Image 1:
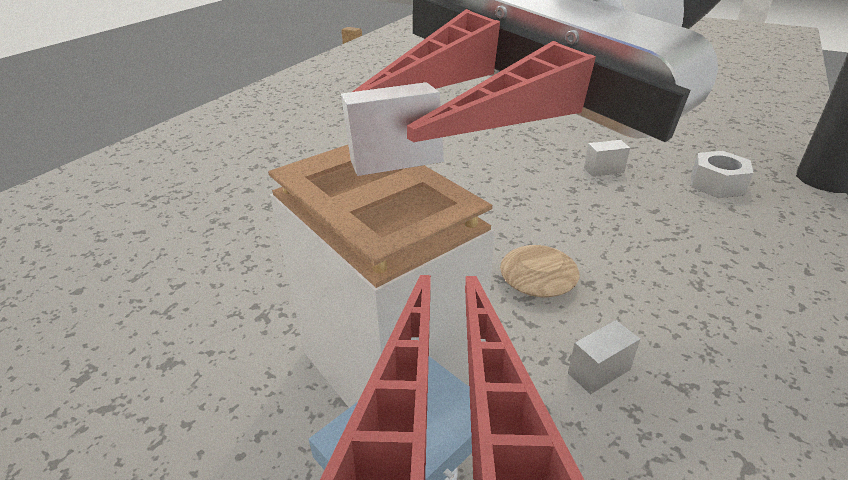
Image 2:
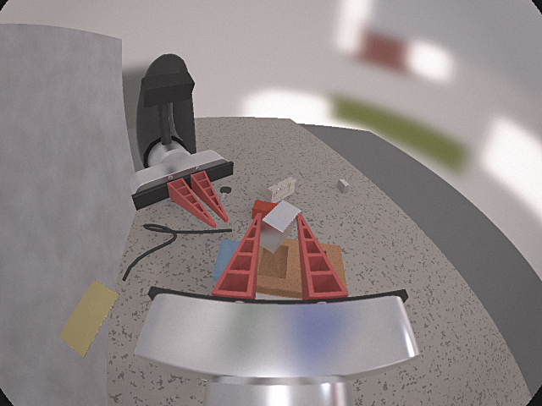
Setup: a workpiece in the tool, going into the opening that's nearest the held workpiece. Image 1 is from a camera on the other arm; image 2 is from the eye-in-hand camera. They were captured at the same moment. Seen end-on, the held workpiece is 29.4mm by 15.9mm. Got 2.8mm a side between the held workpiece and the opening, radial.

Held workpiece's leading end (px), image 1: (396, 161)
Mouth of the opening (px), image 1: (404, 207)
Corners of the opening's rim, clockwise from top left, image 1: (349, 211), (422, 181), (457, 203), (382, 237)
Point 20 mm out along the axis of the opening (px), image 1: (401, 159)
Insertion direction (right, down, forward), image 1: [0.02, 0.81, 0.59]
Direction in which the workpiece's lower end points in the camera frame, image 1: [0.07, 0.88, 0.48]
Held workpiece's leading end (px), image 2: (274, 236)
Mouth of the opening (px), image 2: (274, 259)
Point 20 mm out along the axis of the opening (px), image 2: (277, 243)
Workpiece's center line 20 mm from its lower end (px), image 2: (281, 218)
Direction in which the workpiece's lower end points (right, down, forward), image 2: [-0.23, 0.76, 0.60]
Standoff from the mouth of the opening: 22.0 mm
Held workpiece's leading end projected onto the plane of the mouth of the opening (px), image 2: (271, 254)
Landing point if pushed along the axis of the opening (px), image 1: (399, 215)
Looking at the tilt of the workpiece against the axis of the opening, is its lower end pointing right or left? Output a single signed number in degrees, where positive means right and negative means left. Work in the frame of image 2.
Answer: -7.9
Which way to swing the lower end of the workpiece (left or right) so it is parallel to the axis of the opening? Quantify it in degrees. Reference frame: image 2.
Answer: Right, 7.9°
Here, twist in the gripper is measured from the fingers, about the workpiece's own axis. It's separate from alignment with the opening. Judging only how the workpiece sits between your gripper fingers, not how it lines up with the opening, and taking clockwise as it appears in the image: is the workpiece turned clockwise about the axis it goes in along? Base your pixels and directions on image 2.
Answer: Yes
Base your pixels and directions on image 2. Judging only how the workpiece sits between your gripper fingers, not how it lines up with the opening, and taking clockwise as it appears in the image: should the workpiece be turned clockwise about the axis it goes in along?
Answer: No
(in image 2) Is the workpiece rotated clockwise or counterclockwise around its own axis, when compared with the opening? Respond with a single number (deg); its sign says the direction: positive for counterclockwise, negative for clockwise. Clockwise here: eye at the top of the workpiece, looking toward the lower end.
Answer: -23.7
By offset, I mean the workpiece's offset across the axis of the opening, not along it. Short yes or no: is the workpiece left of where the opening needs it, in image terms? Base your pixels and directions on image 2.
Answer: Yes
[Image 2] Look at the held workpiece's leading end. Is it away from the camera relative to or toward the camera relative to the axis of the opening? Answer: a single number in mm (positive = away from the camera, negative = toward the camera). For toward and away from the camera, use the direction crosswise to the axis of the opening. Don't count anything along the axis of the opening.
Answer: 4.5
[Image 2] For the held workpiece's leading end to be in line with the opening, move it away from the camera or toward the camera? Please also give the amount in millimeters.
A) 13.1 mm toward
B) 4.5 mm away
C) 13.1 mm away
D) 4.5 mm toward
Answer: D
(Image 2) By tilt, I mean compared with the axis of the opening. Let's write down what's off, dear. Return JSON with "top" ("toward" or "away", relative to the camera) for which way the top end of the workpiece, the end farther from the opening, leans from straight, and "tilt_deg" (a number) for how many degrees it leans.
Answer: {"top": "toward", "tilt_deg": 1.7}
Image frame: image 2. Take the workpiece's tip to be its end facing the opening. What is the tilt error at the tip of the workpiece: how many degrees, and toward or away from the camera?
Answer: 1.7° away from the camera
